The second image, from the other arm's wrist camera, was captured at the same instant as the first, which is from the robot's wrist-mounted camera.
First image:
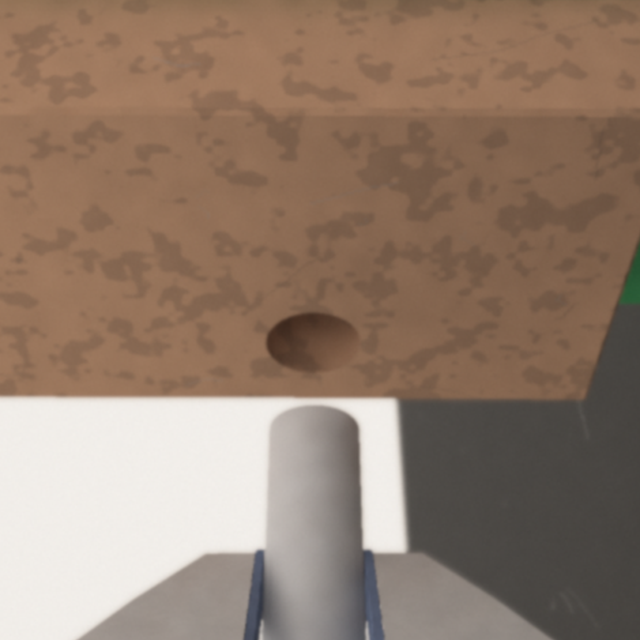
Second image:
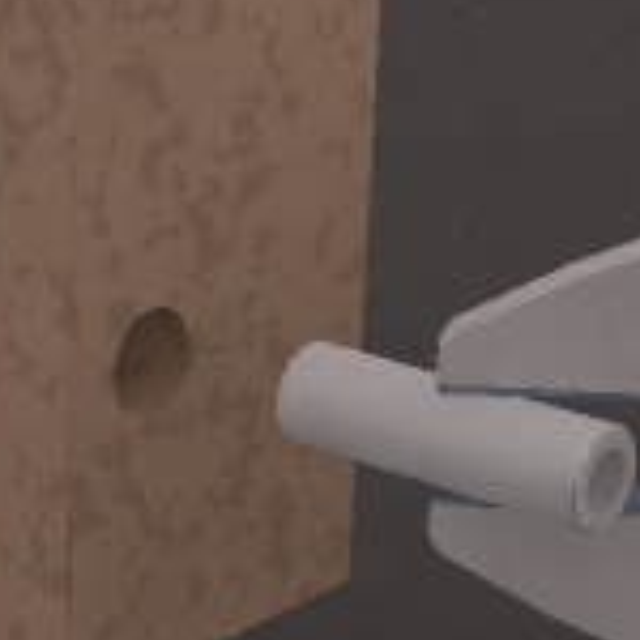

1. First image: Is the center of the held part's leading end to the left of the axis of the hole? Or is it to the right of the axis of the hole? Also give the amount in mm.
0.1 mm right

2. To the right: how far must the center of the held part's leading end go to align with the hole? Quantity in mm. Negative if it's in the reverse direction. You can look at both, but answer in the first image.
-0.1

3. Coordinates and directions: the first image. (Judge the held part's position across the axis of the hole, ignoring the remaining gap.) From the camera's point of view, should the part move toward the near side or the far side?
Toward the far side.
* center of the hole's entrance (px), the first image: (313, 343)
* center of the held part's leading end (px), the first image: (314, 431)
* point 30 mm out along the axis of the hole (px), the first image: (312, 585)
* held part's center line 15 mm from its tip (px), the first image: (314, 564)
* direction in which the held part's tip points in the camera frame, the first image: [0.00, -0.78, 0.63]
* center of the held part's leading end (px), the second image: (309, 391)
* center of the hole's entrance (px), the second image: (152, 363)
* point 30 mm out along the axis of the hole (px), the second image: (415, 445)
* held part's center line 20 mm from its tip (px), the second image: (497, 448)
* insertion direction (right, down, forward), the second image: [-0.66, -0.25, 0.70]
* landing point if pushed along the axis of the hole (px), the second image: (183, 353)
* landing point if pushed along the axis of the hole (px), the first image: (314, 318)

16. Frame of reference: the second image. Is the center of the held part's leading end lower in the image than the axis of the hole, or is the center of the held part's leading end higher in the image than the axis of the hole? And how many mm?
1.8 mm higher

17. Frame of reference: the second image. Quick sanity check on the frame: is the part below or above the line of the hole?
Above
